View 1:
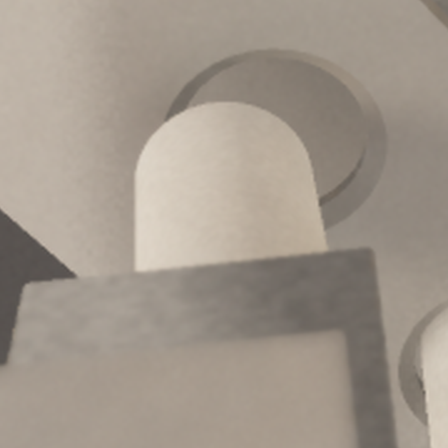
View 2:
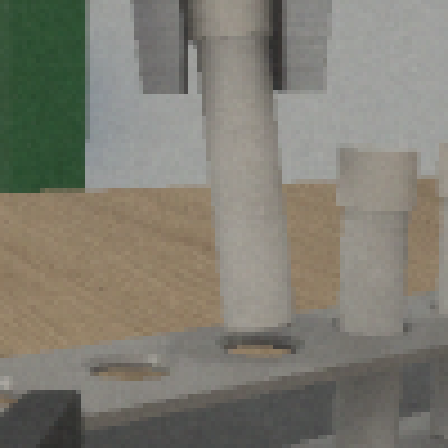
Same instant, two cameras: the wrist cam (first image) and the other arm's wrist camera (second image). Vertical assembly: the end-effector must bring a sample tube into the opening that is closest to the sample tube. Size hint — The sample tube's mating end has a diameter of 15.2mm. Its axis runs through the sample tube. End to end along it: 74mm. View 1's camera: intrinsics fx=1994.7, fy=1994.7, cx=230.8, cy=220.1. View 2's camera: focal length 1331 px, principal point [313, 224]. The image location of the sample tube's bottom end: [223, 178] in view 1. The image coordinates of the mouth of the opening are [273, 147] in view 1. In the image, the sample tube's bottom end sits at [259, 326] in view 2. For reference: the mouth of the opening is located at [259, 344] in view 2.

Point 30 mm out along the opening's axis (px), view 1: [277, 359]
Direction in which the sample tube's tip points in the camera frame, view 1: [-0.05, -0.45, 0.89]
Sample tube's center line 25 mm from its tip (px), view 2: [248, 209]
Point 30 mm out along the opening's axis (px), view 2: [264, 206]
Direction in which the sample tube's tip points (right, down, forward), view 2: [0.09, 0.99, 0.10]
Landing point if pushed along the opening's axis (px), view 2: [259, 349]
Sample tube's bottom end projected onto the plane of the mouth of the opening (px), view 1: [224, 148]
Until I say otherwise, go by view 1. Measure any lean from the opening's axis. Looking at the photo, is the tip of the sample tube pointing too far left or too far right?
It's pointing too far left.
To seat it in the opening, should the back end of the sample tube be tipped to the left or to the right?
left
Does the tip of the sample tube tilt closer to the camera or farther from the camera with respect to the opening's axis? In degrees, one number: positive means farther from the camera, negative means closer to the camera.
+8
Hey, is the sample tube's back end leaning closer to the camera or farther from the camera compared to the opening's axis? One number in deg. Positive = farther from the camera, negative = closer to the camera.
-8
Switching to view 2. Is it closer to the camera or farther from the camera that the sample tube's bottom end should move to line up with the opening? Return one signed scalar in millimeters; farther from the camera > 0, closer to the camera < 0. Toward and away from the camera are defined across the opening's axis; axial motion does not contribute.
+4.4
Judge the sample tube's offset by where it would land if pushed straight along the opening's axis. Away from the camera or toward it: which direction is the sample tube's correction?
Away from the camera.
